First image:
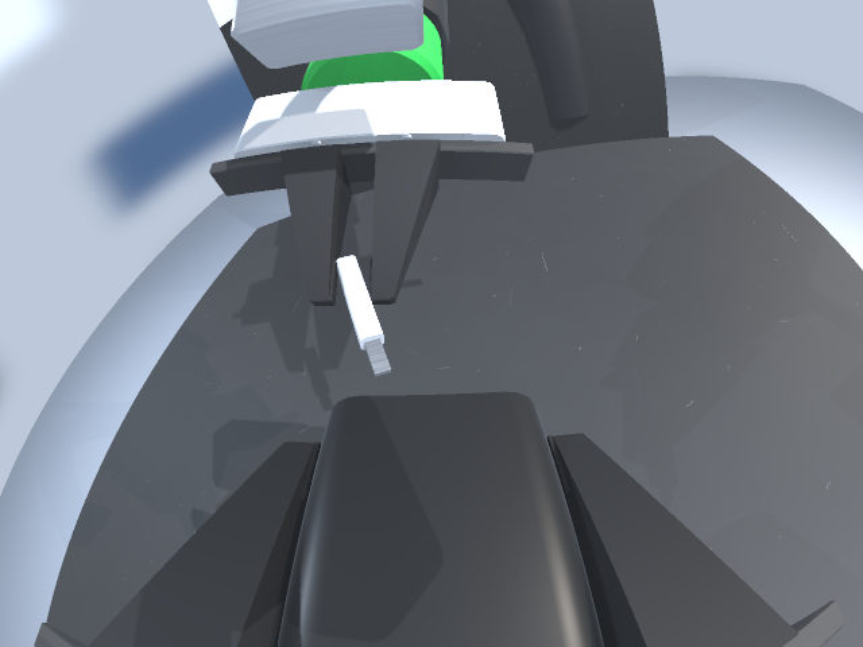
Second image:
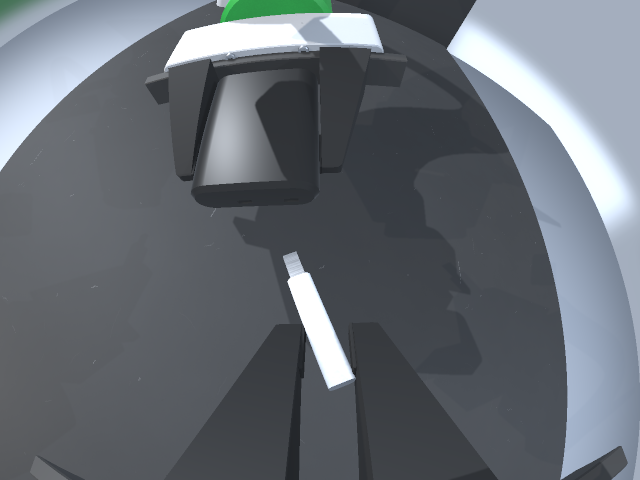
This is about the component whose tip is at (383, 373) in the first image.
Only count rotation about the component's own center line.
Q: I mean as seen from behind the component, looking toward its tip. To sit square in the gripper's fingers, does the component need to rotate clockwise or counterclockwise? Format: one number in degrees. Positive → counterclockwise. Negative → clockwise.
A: -5

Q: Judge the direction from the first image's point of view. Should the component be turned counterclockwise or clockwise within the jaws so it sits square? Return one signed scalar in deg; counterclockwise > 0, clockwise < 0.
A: 5
